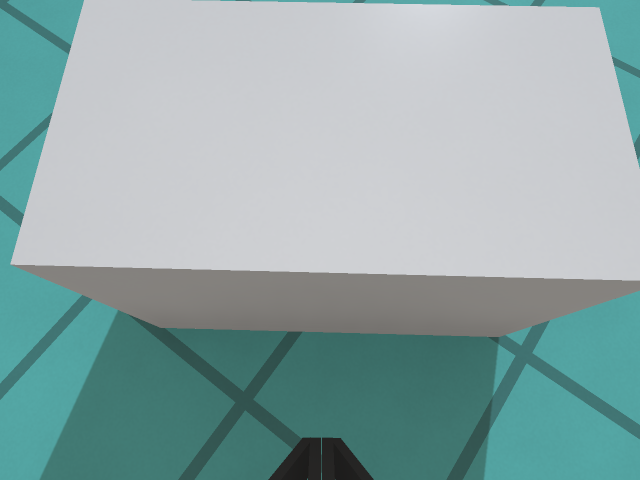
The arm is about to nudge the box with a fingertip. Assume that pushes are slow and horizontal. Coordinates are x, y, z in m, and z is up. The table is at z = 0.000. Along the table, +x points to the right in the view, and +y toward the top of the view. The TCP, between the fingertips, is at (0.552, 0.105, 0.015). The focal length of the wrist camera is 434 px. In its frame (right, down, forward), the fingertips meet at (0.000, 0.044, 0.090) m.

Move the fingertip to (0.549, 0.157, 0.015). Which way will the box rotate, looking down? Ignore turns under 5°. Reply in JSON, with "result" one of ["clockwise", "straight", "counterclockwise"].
{"result": "clockwise"}

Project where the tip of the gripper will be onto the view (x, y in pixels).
(306, 222)

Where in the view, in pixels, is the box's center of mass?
(333, 201)

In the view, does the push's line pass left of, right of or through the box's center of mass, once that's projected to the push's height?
Left of it
